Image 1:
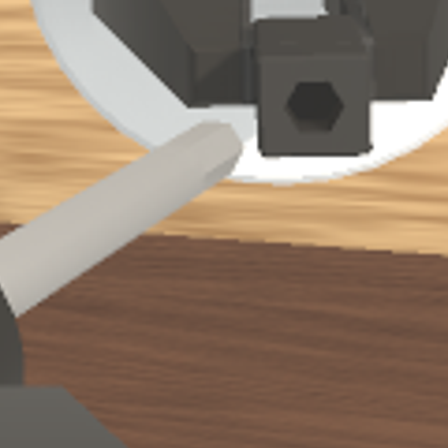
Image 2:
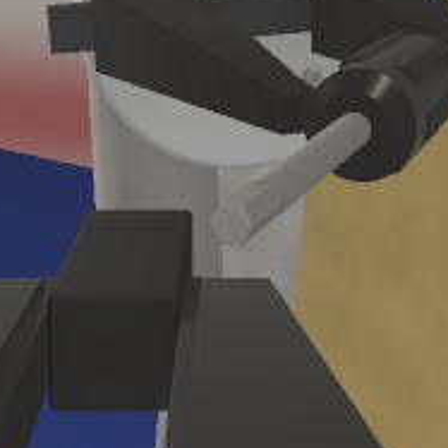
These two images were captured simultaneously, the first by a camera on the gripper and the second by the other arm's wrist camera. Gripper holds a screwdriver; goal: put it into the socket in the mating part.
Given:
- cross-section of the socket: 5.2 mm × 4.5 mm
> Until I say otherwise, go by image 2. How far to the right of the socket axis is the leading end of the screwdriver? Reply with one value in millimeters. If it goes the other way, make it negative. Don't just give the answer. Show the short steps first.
Tip at (229, 225), socket at (139, 256)
Gap along the axis ≈ 12.4 mm
Pushed straight in, it lands at (228, 263)
Its miss has a component of 89.2 px to the right
Scale that way ≈ 10.84 px/mm
Offset = 89.2 / 10.84 = 8.2 mm
Final answer: 8.2
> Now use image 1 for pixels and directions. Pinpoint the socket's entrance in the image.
(314, 107)
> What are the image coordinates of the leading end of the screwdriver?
(218, 146)
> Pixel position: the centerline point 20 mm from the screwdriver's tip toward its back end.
(126, 203)
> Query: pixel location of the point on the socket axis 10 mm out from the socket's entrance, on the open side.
(318, 130)
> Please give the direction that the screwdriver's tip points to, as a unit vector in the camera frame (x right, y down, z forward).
[0.49, -0.18, 0.85]
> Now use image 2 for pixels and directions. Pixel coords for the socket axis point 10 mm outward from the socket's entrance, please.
(147, 226)
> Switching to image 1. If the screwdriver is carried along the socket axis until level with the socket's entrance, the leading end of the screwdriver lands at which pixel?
(219, 117)
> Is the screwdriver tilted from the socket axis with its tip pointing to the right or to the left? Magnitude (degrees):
19° right
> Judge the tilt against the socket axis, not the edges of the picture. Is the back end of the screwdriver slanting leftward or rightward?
It slants leftward.
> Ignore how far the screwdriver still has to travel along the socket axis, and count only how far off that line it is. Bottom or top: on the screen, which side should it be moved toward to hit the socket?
top
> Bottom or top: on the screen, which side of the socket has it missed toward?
bottom
